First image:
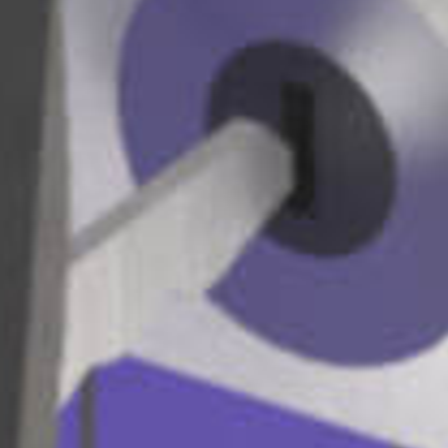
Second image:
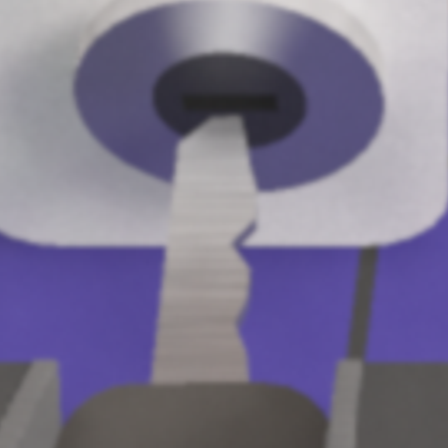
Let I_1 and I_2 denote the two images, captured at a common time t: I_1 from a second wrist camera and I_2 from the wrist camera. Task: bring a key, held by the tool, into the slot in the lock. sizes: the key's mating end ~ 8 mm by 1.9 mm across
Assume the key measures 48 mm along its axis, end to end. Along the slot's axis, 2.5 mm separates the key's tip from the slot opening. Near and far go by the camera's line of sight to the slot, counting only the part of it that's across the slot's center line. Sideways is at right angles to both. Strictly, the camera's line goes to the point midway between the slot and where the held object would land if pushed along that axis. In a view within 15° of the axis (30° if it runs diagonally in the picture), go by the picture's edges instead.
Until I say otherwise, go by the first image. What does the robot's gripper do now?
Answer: It's lined up and straight, so slide it straight in.
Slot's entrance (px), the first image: [298, 148]
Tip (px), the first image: [278, 164]
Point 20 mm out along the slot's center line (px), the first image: [112, 292]
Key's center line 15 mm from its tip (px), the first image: [138, 273]
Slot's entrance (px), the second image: [229, 102]
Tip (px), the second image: [227, 123]
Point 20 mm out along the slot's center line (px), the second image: [211, 291]
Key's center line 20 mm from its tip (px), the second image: [209, 316]
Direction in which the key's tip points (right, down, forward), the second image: [0.00, -0.74, 0.67]
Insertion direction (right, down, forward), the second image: [0.00, -0.74, 0.68]
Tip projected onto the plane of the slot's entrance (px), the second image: [230, 102]
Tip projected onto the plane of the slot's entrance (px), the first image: [298, 149]
